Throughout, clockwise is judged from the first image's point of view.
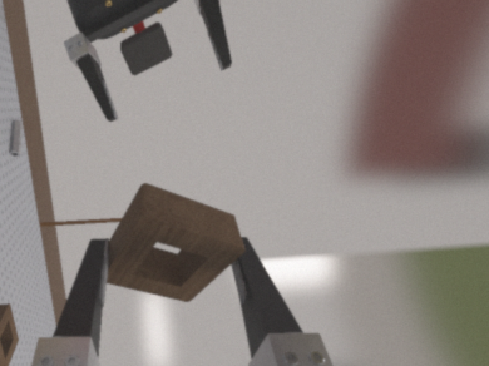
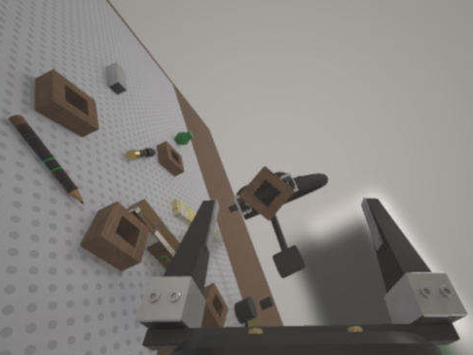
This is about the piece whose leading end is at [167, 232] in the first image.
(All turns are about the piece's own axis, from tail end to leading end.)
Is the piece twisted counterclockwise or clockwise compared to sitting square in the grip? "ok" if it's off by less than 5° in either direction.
Clockwise

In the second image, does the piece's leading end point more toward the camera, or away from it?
Toward

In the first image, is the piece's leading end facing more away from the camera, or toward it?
Away
